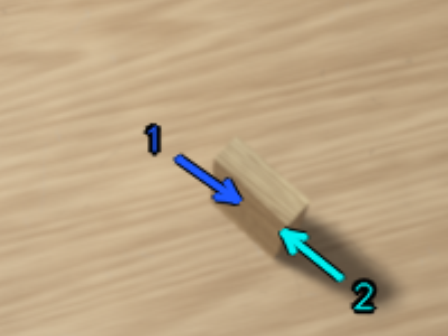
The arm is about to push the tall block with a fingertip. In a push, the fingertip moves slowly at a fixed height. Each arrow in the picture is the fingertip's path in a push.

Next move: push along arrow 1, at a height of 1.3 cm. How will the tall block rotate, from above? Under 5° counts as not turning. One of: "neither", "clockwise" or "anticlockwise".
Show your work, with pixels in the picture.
The push goes from [178, 159] to [236, 199].
In the picture, it goes mostly right.
The center of mass is at [256, 201]. Projected to the push's height, it's at [253, 214].
The push's line passes through the center of mass.
Pushing right, through the center of mass, slides it with almost no turn.
Answer: neither
